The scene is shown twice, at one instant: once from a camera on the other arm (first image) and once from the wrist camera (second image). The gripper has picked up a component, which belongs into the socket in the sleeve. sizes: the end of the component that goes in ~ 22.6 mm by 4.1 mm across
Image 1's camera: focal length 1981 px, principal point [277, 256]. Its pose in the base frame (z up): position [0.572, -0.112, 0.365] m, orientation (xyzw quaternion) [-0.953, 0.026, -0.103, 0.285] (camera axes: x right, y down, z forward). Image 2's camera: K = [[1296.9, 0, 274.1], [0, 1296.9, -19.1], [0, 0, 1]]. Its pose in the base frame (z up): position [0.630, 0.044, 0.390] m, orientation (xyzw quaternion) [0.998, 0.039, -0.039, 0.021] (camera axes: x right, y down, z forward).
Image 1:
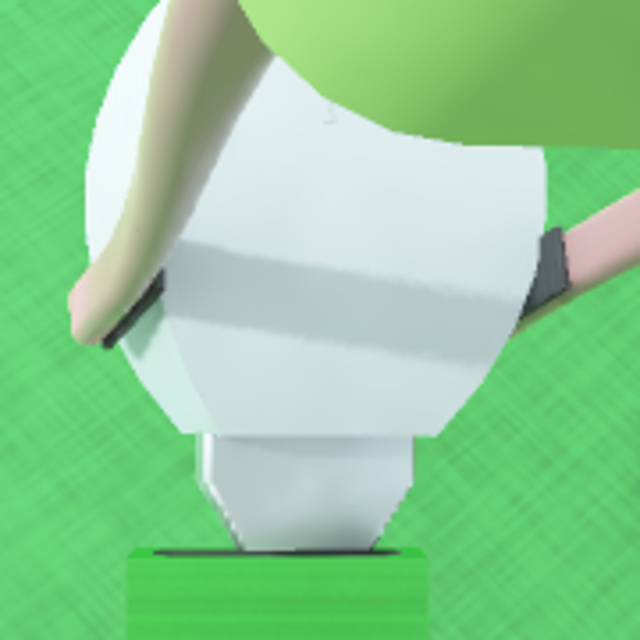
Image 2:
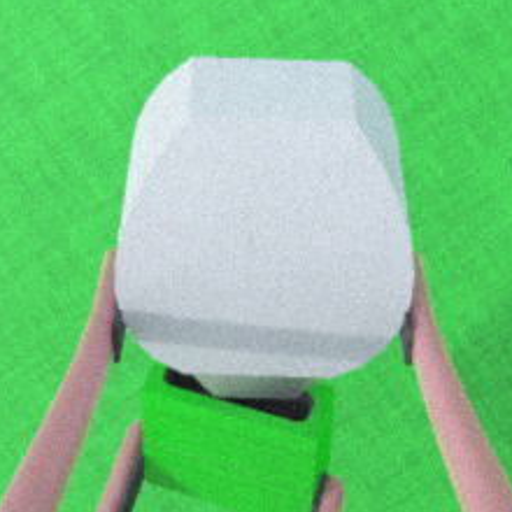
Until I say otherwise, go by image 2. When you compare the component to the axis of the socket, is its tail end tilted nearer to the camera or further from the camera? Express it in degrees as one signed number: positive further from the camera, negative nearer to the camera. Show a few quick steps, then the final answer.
Leading end at [255, 391]
50 mm back along its center line: [268, 144]
If it were straight, that would be at [261, 150]
The difference has a component of 6.2 px further from the camera
At about 4.71 px/mm, that's 6.2 / 4.71 = 1.3 mm
Its tail end leans asin(1.3 / 50) = 1° that way, so its leading end points nearer to the camera
Answer: +1

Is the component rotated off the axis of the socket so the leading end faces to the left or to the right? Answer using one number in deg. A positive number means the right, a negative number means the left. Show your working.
Leading end at [255, 391]
50 mm back along its center line: [268, 144]
If it were straight, that would be at [261, 150]
The difference has a component of 7.4 px to the right
At about 7.22 px/mm, that's 7.4 / 7.22 = 1.0 mm
Its tail end leans asin(1.0 / 50) = 1° that way, so its leading end points to the left
Answer: -1

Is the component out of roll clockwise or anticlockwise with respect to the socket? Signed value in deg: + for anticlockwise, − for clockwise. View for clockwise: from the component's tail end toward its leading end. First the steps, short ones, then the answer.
Across its leading end, its midline runs from [212, 390] to [298, 392]
Matched to the socket, that would run from [214, 379] to [296, 403]
So it's rolled about 18° anticlockwise
Answer: +18
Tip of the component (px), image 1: [305, 549]
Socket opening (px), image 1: [277, 552]
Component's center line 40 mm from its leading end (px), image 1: [309, 151]
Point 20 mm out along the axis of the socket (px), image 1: [277, 351]
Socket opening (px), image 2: [238, 388]
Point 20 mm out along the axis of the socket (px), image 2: [239, 300]
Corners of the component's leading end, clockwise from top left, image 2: [212, 384], [298, 386], [298, 399], [211, 396]
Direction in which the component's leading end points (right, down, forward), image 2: [-0.05, 0.85, 0.52]
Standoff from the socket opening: 0.3 mm
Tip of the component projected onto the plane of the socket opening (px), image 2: [255, 392]
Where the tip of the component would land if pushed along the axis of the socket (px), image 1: [305, 552]
